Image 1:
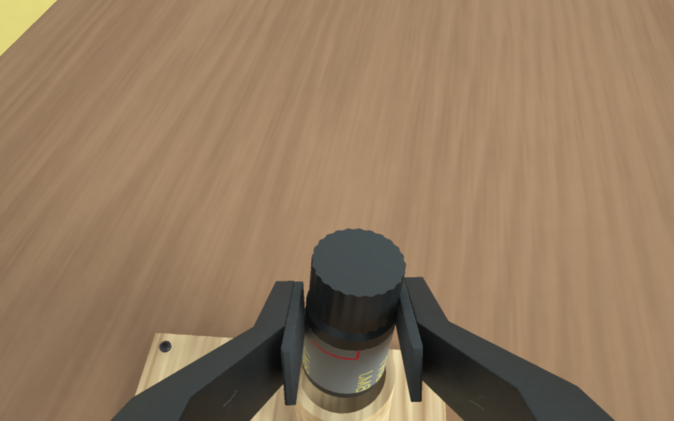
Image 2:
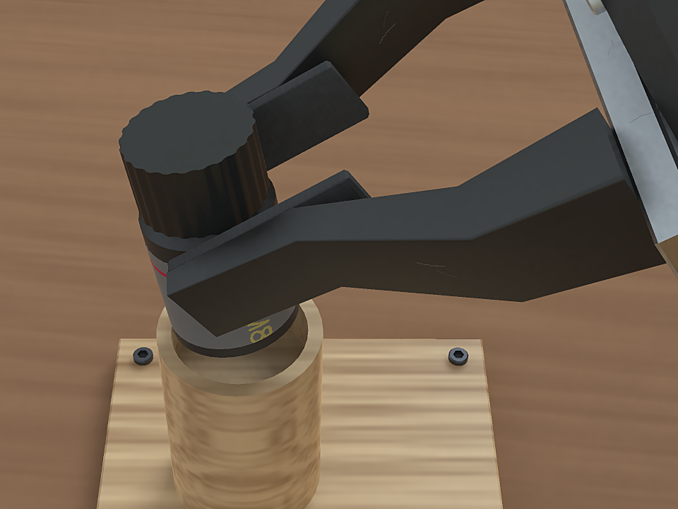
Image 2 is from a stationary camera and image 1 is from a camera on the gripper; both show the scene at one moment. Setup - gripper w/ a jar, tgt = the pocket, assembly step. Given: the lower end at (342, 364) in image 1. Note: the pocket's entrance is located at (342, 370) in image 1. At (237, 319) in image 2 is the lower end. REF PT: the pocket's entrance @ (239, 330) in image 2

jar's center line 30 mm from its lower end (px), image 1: (354, 287)
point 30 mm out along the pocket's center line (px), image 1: (342, 311)
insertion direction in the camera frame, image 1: [0.01, 0.65, 0.76]
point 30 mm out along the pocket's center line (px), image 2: (233, 199)
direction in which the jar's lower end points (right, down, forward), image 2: [0.14, 0.74, 0.66]
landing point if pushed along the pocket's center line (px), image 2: (238, 330)
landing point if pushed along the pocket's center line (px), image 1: (342, 369)

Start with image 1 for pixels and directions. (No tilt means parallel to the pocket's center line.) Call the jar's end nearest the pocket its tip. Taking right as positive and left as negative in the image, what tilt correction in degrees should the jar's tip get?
5°

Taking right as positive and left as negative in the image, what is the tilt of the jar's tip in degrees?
-5°

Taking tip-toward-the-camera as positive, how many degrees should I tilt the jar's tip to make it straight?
-9 degrees

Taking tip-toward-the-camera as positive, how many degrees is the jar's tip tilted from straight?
9 degrees

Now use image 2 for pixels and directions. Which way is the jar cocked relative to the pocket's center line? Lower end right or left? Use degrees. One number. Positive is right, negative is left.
9

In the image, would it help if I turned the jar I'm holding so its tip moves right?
No
